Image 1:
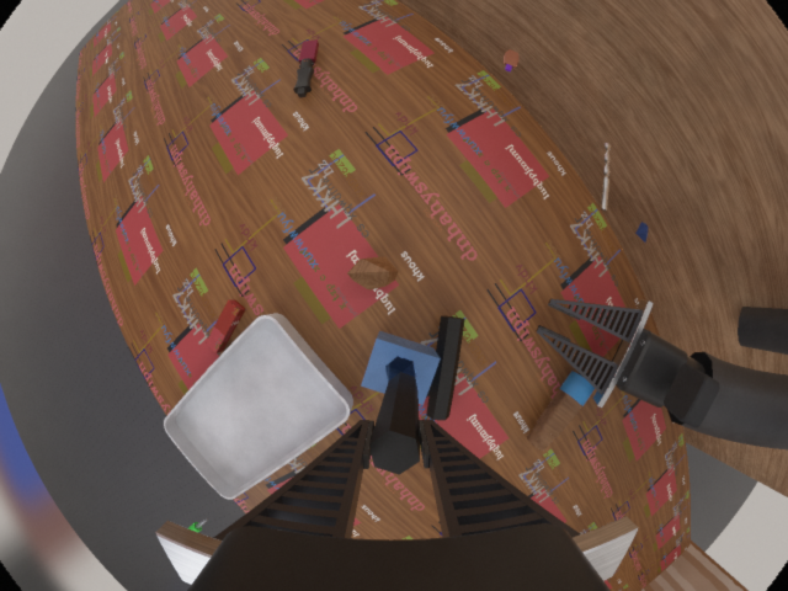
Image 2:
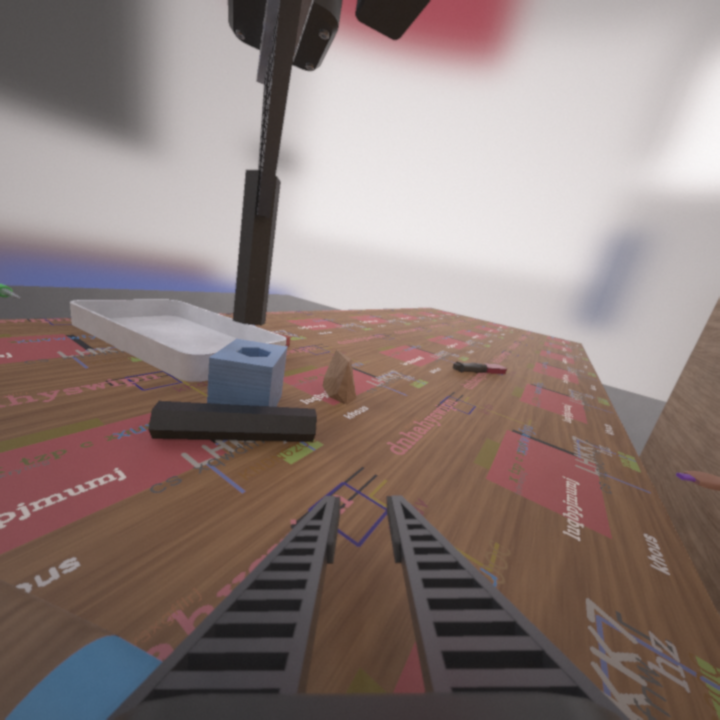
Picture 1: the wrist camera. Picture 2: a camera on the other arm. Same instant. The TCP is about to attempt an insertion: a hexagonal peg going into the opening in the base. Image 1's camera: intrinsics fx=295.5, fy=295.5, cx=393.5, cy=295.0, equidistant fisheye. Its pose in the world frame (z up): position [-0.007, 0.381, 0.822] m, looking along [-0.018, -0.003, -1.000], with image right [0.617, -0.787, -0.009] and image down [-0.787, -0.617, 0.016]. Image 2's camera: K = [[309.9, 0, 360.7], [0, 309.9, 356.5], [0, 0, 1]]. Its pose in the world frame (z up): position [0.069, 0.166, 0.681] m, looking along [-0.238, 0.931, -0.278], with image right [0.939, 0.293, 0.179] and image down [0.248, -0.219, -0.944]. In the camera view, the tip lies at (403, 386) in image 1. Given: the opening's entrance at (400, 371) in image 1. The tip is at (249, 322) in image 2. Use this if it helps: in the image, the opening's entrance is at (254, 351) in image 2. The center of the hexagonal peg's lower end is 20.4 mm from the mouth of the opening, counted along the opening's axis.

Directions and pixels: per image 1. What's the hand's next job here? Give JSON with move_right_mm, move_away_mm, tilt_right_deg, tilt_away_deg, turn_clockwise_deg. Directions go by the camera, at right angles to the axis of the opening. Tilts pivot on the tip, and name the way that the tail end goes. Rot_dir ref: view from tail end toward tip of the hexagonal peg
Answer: {"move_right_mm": -1.2, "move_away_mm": -4.9, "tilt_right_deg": 3, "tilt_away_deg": 1, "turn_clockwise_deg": -1}

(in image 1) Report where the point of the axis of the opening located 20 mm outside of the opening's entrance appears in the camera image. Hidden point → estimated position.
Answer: (401, 379)

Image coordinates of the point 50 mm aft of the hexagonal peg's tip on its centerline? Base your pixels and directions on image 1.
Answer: (399, 415)

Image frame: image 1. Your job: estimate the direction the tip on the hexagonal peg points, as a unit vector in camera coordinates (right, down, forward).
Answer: [0.07, 0.00, 1.00]

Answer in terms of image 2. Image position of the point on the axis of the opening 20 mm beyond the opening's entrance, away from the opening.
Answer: (257, 323)

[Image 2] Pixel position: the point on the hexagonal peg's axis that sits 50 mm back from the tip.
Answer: (257, 243)

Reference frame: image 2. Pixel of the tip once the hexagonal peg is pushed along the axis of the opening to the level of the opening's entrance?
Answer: (247, 351)

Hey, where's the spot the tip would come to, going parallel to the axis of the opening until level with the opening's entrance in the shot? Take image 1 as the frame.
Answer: (402, 377)

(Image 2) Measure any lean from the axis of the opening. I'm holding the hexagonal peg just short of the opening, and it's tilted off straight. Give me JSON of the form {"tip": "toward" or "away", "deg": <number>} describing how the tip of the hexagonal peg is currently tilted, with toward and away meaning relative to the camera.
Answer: {"tip": "toward", "deg": 3}

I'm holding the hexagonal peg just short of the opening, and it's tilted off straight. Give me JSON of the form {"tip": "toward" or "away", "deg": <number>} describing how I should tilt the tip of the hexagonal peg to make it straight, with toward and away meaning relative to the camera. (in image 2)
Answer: {"tip": "away", "deg": 3}

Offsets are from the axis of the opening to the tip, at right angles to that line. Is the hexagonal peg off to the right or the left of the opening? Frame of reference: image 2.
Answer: It's off to the left.

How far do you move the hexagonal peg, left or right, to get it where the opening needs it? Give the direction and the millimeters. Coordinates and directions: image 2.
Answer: 4.8 mm right
